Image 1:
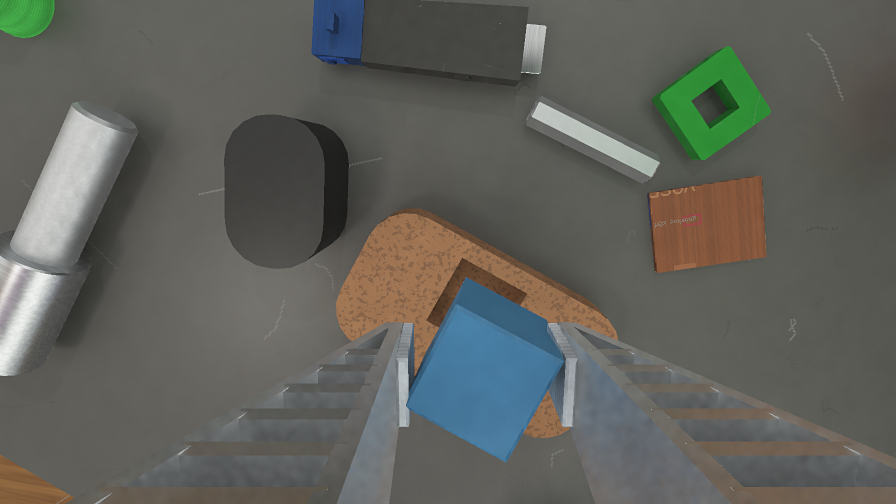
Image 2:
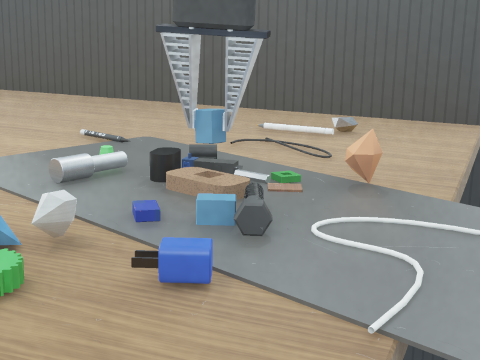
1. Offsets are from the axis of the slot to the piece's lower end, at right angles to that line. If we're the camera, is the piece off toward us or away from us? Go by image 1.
toward us
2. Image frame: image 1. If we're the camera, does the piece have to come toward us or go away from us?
away from us
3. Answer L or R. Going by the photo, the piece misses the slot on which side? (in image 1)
R
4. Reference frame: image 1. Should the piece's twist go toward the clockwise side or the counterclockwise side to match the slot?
clockwise
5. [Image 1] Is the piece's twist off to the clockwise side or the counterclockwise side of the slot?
counterclockwise
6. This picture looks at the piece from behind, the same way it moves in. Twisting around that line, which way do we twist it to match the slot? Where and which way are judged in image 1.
Clockwise.
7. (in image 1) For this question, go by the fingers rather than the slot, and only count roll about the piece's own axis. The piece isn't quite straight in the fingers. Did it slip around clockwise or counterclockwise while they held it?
It slipped around clockwise, 27 degrees.
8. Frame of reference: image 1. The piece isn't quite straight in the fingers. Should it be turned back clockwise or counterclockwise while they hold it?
It should be turned back counterclockwise, 27 degrees.
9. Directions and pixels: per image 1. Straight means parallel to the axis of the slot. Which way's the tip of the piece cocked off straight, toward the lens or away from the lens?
Away
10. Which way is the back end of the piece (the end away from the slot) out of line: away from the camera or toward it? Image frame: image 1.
Toward it
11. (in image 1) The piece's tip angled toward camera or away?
away
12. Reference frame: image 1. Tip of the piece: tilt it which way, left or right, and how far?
3° to the left
